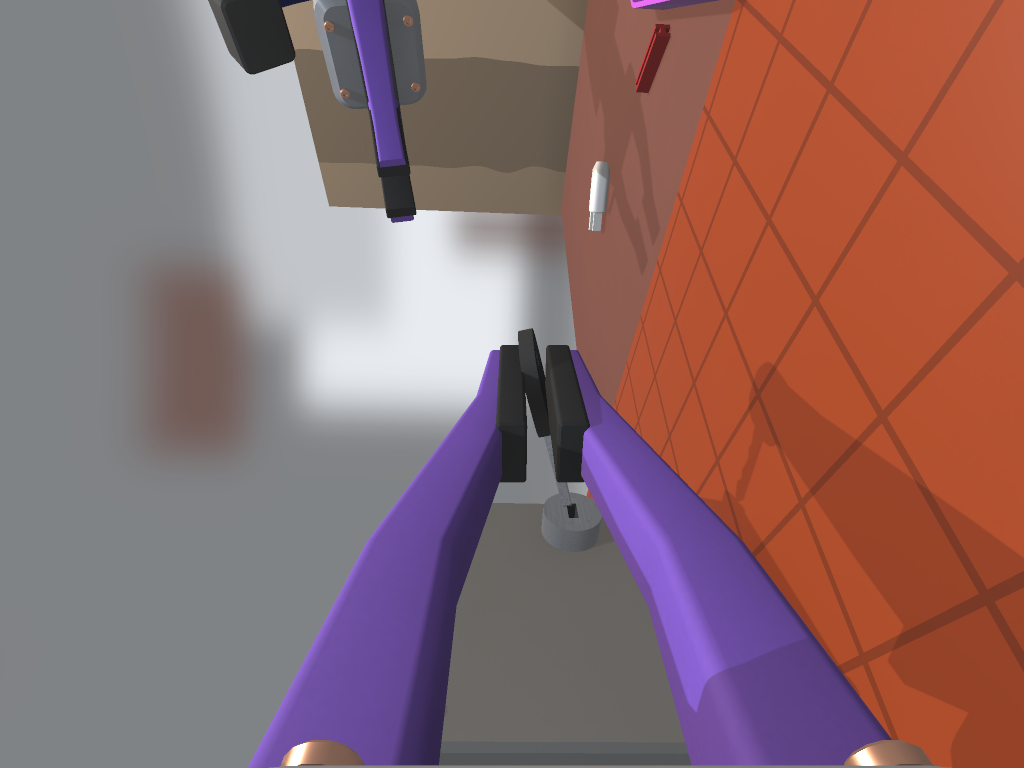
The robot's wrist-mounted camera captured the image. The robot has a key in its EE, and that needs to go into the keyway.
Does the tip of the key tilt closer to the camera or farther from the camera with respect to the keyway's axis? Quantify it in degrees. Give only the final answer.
13° farther
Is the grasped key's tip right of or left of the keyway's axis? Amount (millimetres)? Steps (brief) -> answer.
Tip at [567, 503], keyway at [572, 510]
Gap along the axis ≈ 3.5 mm
Pushed straight in, it lands at [566, 513]
Its miss has a component of 6.0 px left
Scale that way ≈ 3.41 px/mm
Offset = 6.0 / 3.41 = 1.8 mm
So: 1.8 mm left
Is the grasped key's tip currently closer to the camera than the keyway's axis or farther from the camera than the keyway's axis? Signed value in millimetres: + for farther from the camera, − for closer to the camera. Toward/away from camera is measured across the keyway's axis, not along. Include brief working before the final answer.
Tip at [567, 503], keyway at [572, 510]
Gap along the axis ≈ 3.5 mm
Pushed straight in, it lands at [566, 513]
Its miss has a component of 3.4 px closer to the camera
Scale that way ≈ 2.18 px/mm
Offset = 3.4 / 2.18 = 1.6 mm
So: -1.6
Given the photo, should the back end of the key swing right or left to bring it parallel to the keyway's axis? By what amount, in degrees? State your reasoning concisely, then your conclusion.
Tip at [567, 503]
50 mm back along its center line: [532, 366]
If it were straight, that would be at [584, 344]
The difference has a component of 47.8 px left
At about 4.1 px/mm, that's 47.8 / 4.1 = 11.7 mm
Its back end leans asin(11.7 / 50) = 14° that way, so its tip points right
So: 14° right
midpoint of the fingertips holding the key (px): [534, 369]
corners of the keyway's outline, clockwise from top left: [566, 503], [576, 503], [578, 518], [568, 518]
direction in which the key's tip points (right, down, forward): [0.23, 0.78, 0.58]
